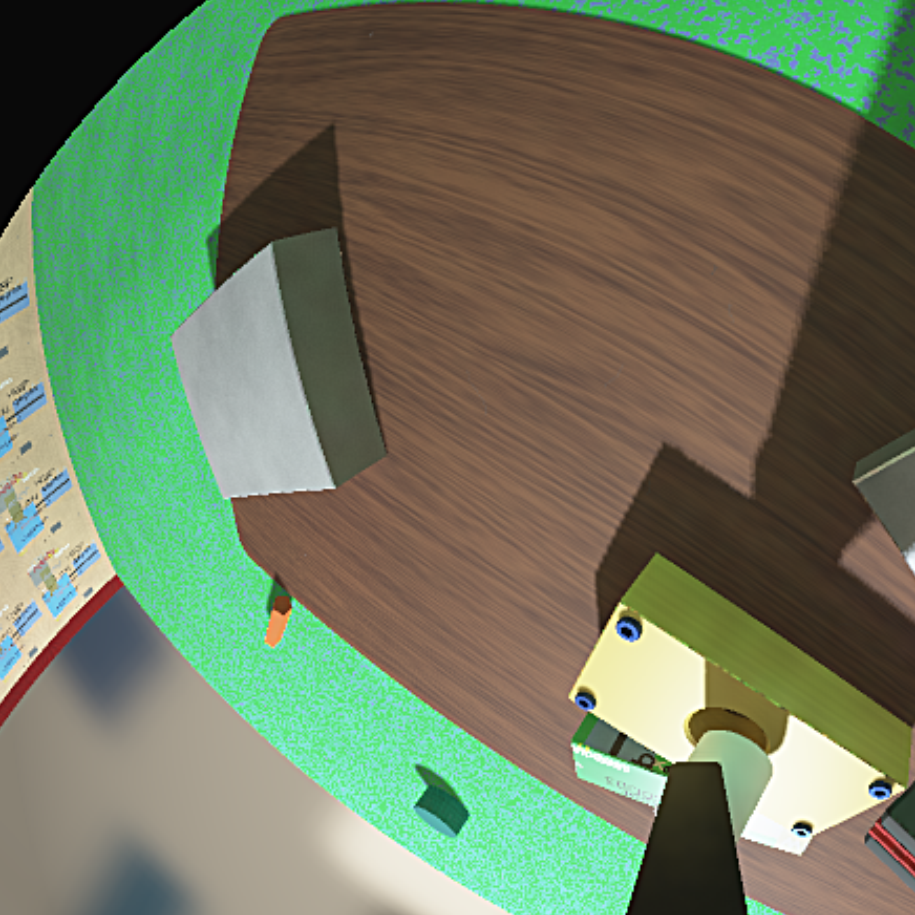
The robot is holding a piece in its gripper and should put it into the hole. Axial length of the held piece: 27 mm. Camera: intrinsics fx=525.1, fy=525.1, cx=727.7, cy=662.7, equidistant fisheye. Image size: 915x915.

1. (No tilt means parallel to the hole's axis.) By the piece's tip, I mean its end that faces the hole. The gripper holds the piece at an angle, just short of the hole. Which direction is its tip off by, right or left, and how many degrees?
Right, 8.5 degrees

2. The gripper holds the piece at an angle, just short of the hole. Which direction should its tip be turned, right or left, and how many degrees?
Left, 8.5 degrees

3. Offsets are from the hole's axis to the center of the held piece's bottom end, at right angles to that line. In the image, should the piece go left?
Yes

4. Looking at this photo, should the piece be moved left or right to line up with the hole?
It should be moved left.

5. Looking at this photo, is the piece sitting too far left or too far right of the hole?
It's sitting too far right.

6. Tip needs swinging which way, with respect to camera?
Away from the camera.

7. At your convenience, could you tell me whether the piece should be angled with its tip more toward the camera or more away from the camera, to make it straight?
Away

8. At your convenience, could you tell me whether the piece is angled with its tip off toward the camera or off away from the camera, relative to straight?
Toward
